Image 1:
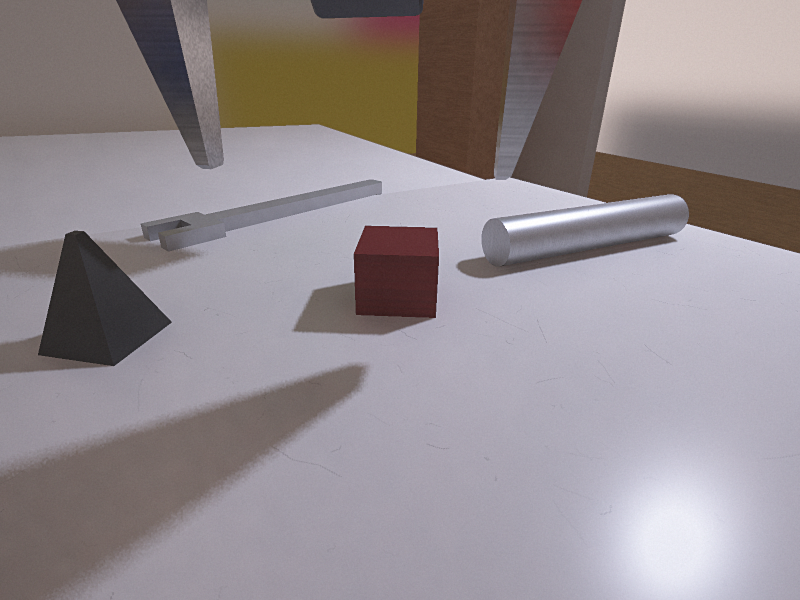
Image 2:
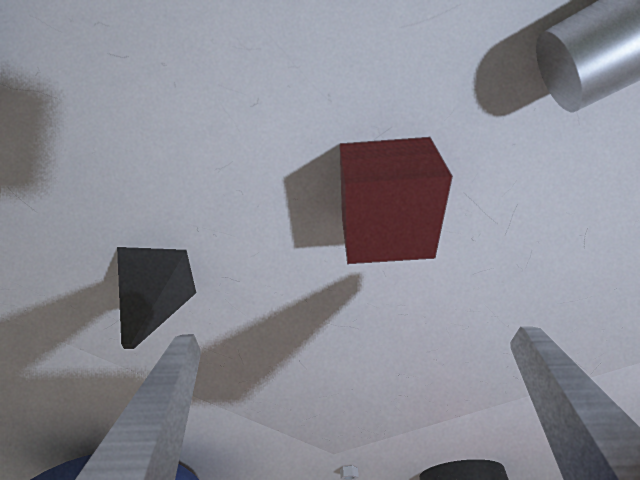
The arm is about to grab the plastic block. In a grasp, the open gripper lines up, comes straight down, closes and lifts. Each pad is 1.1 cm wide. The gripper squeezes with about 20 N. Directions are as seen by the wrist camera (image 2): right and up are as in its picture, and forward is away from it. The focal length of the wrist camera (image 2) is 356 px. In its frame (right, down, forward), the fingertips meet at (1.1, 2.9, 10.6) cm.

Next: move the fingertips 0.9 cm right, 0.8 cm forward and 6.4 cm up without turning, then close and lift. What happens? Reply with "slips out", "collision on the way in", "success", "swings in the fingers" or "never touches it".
slips out

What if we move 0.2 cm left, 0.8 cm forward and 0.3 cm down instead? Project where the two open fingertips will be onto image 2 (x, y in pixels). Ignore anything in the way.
(200, 343) and (495, 336)
